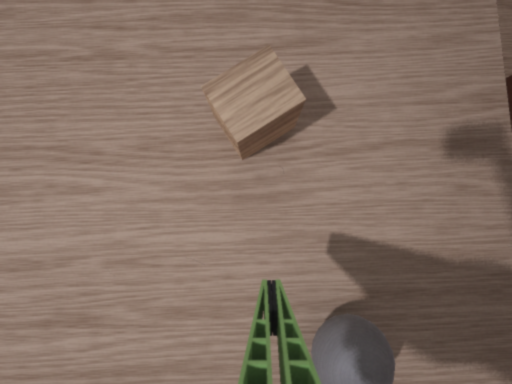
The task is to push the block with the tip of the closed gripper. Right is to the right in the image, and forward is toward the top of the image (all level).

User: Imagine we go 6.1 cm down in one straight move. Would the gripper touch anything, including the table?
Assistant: No.
